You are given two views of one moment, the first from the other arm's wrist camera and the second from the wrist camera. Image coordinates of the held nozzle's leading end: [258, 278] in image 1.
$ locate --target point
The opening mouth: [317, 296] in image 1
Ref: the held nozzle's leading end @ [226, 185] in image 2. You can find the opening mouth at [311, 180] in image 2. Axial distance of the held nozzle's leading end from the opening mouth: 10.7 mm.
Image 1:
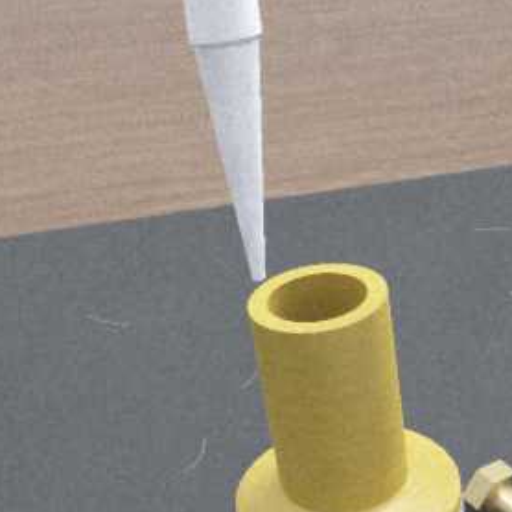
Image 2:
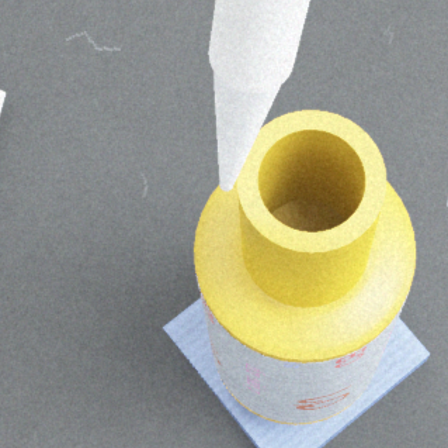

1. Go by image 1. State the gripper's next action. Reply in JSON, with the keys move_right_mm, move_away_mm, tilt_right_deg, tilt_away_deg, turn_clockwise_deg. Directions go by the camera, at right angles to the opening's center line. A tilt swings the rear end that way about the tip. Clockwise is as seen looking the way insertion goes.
{"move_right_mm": 8.9, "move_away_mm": 10.8, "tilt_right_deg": -2, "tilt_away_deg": -9, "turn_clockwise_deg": 0}
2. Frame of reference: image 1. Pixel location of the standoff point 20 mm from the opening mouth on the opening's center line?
[300, 188]
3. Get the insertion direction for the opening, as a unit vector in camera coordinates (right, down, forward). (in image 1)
[0.18, 0.85, 0.49]
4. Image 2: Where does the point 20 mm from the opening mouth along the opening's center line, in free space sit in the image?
[316, 135]
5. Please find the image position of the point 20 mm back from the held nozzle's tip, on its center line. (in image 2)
[238, 122]
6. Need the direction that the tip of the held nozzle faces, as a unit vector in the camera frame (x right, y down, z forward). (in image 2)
[-0.14, 0.39, 0.91]
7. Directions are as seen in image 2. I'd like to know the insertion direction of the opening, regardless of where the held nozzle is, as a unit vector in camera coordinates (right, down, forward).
[-0.03, 0.28, 0.96]
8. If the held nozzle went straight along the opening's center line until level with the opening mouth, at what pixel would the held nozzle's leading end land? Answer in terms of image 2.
[228, 206]
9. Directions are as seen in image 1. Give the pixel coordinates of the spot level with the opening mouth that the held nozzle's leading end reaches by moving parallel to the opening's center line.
[269, 336]
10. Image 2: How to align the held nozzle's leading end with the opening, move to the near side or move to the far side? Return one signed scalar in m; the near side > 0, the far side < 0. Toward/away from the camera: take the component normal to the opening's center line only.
-0.0044
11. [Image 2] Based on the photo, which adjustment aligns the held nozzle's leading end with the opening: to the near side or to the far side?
far side
